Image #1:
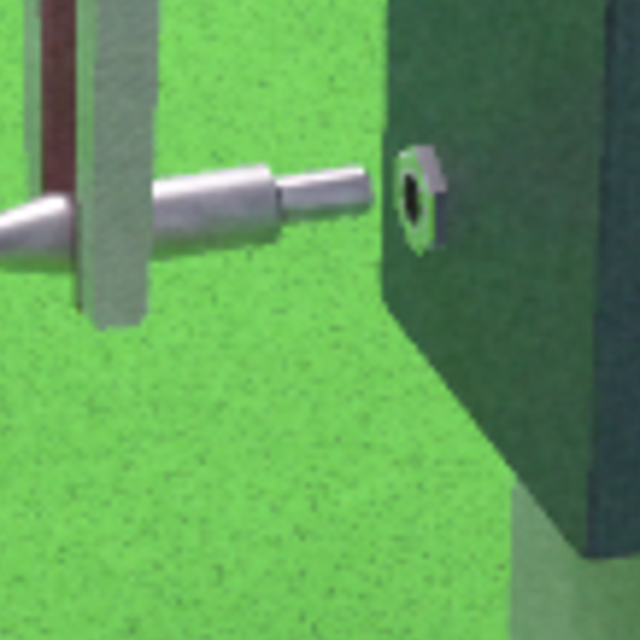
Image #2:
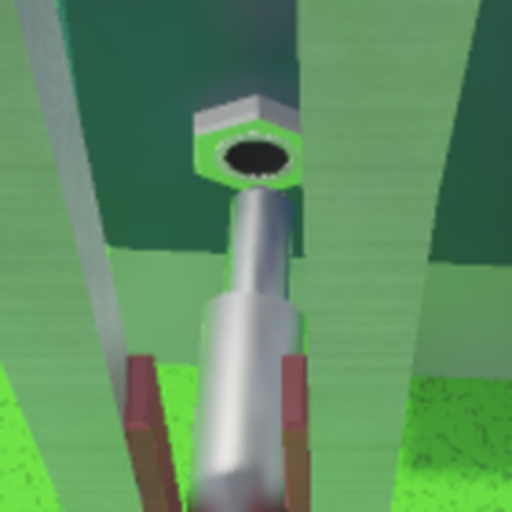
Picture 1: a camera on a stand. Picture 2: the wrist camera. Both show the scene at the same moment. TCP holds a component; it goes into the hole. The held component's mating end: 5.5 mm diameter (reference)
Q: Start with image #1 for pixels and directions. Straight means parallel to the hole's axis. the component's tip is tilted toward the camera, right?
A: yes
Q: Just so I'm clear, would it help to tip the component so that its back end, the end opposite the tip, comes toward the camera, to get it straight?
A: Yes
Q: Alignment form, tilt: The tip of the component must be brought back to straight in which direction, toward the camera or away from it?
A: The tip must be brought back 3.5° away from the camera.
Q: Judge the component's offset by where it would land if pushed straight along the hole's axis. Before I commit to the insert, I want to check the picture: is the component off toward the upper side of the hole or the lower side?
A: It's off toward the upper side in the picture.
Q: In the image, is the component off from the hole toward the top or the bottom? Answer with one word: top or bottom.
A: top
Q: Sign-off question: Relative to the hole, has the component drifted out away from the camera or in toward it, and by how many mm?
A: In toward the camera, 1.7 mm
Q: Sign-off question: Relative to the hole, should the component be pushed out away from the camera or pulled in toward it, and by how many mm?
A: Out away from the camera, 1.7 mm
